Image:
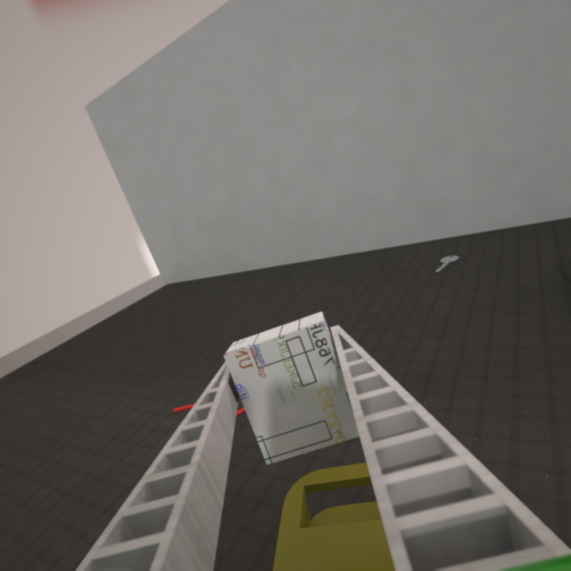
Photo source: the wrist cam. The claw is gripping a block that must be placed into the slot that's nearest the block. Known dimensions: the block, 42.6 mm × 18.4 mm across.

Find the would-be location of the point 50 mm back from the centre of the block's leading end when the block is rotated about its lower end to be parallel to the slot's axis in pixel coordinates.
(278, 339)
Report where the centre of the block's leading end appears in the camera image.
(315, 438)
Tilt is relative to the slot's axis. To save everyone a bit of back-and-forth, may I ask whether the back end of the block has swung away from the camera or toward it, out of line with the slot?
Away
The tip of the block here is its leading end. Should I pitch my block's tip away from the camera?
Yes.
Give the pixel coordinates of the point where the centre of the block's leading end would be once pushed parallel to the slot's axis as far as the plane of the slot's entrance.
(343, 513)
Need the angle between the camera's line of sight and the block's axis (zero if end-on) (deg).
62 degrees
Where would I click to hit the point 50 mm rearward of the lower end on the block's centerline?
(274, 332)
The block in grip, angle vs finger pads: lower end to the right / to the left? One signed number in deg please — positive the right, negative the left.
2
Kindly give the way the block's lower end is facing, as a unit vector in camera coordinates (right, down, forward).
[0.35, 0.93, 0.10]
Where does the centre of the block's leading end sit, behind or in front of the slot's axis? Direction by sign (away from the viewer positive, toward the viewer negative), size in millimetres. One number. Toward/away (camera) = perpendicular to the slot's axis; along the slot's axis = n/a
-5.9
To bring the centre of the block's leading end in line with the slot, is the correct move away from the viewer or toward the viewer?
away
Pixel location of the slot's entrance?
(349, 499)
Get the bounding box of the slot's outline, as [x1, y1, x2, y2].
[299, 472, 403, 528]
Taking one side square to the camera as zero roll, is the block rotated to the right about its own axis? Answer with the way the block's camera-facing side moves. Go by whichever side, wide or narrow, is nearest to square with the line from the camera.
no
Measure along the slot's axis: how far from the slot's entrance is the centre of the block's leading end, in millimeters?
44.6 mm
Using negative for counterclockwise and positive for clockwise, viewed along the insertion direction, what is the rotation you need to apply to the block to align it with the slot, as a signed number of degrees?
+8°
